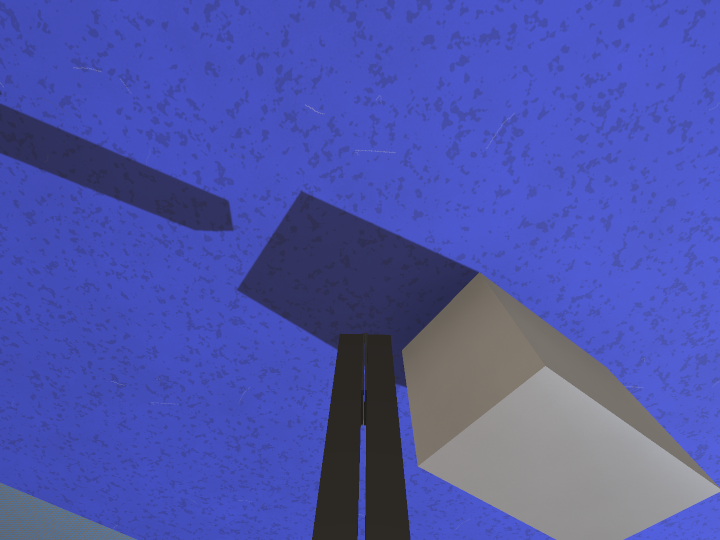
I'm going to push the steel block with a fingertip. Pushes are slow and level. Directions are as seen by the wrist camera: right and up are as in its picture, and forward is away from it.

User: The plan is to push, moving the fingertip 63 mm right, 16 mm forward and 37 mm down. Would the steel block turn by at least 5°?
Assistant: No
